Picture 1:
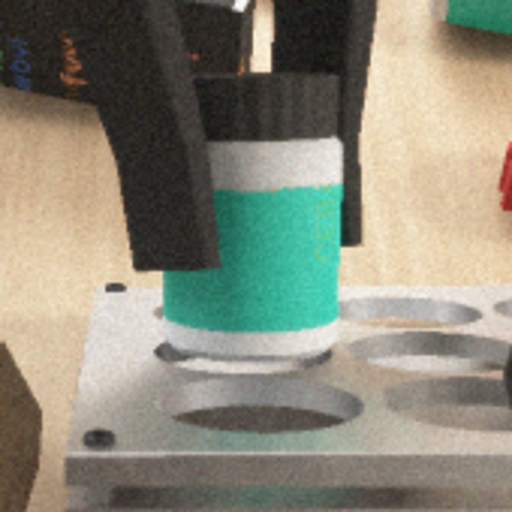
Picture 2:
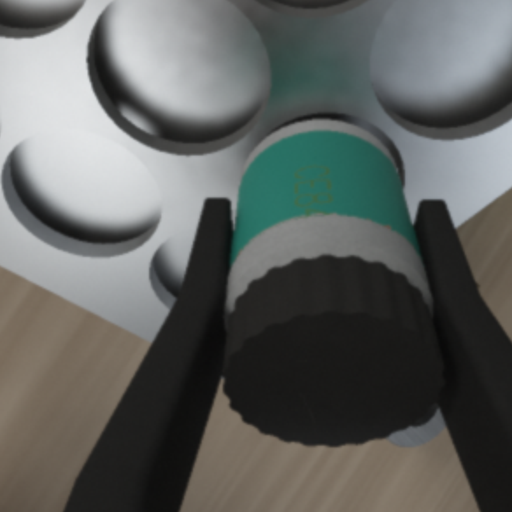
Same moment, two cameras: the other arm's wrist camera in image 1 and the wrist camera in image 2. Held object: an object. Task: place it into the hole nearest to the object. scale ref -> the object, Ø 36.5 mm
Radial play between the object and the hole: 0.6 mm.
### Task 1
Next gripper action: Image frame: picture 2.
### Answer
Move the object 1.3 mm to the right and 0.7 mm away from the viewer. Then push it straight in.
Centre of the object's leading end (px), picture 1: [249, 345]
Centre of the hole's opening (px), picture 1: [242, 351]
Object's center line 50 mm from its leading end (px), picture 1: [252, 105]
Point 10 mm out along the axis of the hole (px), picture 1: [243, 304]
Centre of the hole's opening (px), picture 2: [324, 185]
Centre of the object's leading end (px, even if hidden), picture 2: [318, 186]
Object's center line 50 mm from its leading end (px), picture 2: [330, 356]
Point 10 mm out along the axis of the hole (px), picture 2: [326, 210]
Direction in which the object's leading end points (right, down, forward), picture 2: [0.01, -0.63, 0.78]
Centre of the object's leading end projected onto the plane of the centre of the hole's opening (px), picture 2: [318, 183]
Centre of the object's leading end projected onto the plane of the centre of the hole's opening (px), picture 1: [249, 351]
